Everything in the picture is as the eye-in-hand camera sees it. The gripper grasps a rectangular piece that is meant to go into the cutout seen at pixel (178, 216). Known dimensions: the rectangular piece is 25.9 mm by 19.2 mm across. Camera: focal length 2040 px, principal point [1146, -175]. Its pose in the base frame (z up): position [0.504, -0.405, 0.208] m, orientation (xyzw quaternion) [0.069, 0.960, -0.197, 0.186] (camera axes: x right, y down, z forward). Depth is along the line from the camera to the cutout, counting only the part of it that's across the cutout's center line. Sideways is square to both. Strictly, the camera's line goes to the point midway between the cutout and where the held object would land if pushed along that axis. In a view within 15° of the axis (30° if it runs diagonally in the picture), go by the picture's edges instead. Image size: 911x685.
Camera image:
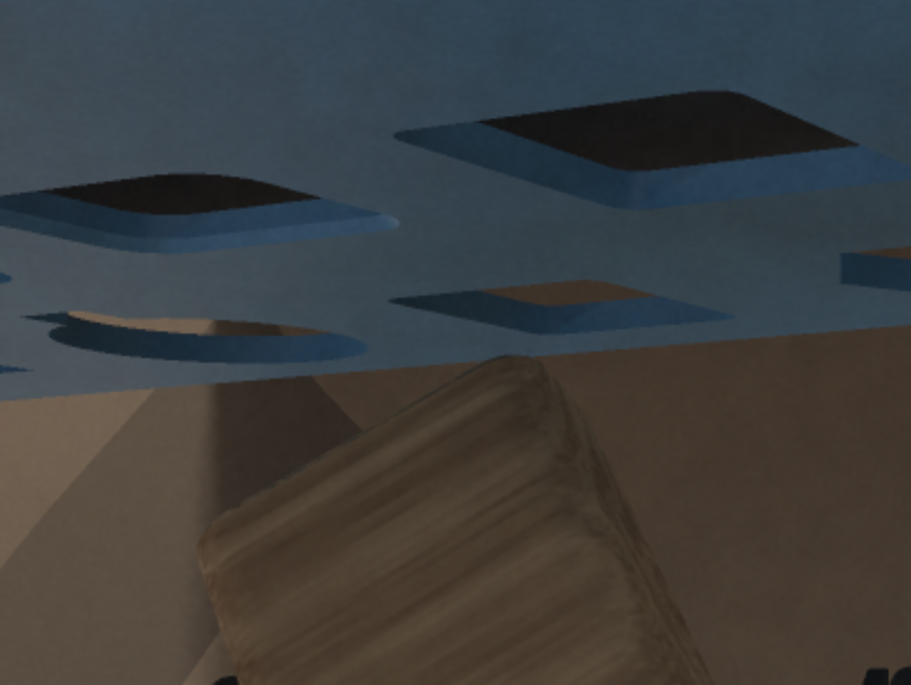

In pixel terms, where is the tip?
[401, 477]

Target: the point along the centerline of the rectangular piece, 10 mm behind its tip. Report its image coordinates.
[448, 593]

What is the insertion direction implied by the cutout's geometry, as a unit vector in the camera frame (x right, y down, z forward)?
[-0.01, -0.92, 0.39]

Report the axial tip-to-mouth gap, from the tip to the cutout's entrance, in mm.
18.3

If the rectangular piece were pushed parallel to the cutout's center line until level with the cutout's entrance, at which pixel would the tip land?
[431, 231]

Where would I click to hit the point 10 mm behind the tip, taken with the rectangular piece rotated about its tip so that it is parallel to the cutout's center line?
[384, 622]

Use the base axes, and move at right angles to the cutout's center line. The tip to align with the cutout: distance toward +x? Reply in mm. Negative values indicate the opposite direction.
12.9

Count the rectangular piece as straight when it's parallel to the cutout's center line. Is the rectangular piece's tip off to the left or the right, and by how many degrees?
The left, 23°

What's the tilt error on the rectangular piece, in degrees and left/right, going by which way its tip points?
23° left

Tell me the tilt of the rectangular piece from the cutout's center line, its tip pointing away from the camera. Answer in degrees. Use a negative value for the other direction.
27

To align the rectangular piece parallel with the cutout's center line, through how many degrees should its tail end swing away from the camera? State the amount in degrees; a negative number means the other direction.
27

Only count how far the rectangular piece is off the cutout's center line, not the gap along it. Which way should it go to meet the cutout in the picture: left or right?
Left

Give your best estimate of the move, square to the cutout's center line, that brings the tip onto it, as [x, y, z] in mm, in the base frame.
[12.9, -0.7, 12.6]

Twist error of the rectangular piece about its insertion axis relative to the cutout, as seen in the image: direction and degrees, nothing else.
clockwise 22°

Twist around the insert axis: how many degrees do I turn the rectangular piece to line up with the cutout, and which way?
22°, counterclockwise

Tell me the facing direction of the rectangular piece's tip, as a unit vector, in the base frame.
[0.53, -0.85, -0.02]

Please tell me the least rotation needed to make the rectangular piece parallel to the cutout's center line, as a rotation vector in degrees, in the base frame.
[-1, 0, -35]

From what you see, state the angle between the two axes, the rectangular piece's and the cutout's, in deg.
35

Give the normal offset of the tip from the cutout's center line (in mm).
18.1
